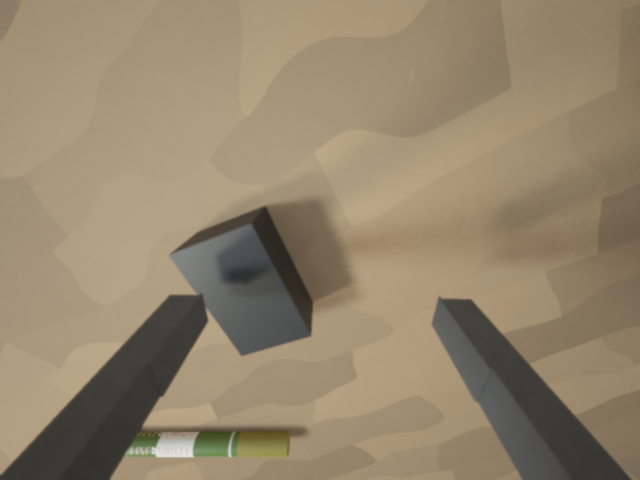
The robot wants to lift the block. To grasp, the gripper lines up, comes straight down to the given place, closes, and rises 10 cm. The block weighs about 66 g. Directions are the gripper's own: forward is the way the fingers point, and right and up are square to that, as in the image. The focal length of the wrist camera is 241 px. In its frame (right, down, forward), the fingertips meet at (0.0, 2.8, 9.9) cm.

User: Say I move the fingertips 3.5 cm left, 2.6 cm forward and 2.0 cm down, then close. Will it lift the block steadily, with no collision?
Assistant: Yes.

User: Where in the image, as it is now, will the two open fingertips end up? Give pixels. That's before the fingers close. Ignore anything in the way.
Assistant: (169, 303) and (342, 305)

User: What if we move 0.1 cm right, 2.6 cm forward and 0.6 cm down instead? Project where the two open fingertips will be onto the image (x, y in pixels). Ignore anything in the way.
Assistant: (232, 283) and (413, 286)

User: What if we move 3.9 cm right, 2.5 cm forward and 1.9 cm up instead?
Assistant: (303, 241) and (503, 244)

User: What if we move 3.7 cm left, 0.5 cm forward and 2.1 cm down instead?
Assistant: (140, 335) and (341, 339)

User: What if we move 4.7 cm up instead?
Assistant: (180, 194) and (463, 198)

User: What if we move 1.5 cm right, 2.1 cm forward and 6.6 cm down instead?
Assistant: (265, 371) and (422, 374)

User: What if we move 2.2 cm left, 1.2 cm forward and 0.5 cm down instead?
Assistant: (172, 297) and (373, 300)
